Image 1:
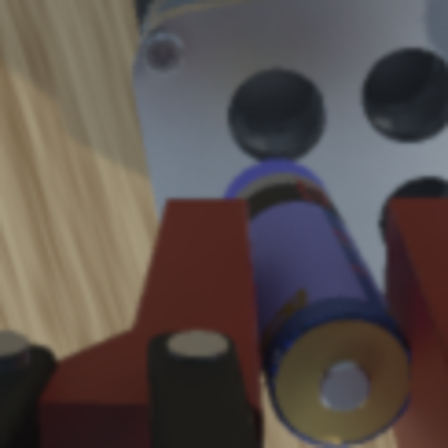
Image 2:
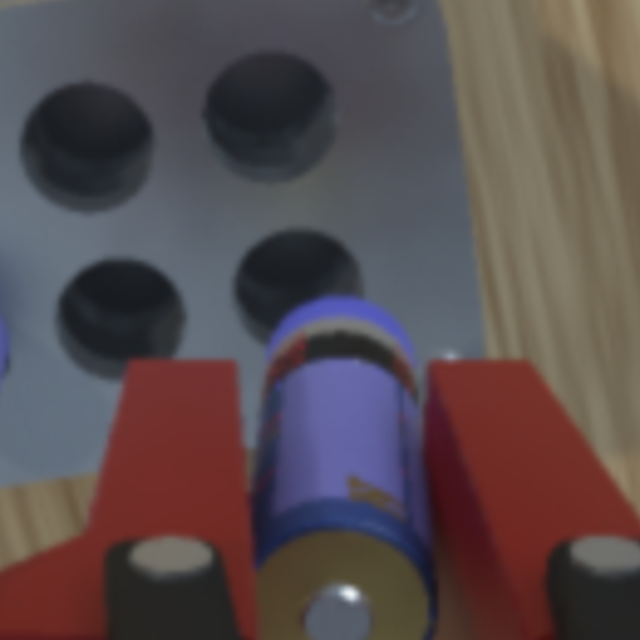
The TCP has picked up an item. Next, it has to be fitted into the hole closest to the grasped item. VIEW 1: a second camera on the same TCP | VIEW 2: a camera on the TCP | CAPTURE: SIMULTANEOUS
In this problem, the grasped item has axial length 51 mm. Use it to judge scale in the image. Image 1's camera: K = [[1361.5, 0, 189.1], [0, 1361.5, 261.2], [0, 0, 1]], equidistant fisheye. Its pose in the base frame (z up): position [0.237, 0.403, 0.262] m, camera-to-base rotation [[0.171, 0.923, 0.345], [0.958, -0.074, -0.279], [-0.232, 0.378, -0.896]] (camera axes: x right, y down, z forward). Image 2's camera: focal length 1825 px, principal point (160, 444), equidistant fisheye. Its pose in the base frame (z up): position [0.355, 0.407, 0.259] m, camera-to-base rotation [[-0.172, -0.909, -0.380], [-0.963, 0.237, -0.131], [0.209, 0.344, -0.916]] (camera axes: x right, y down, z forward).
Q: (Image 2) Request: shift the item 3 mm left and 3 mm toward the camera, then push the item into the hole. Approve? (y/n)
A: No. That move goes the wrong way. Tilt the item's tail end 4.6 degrees right, pivoting on its tip. Move the item 3 mm left and 3 mm away from the camera. Then slide it straight in.
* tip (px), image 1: (275, 212)
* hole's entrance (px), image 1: (277, 116)
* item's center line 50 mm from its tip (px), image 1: (343, 383)
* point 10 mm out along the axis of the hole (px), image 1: (280, 134)
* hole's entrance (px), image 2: (298, 292)
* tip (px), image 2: (340, 367)
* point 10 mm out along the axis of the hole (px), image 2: (303, 320)
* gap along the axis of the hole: 34 mm
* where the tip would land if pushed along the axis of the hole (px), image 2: (315, 261)
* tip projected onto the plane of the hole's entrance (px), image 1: (264, 140)
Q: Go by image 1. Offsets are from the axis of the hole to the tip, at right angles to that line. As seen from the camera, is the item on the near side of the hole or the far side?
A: far
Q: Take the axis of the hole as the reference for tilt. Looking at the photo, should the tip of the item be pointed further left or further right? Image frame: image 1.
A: It should be pointed further right.
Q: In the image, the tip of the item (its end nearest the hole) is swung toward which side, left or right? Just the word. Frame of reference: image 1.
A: left
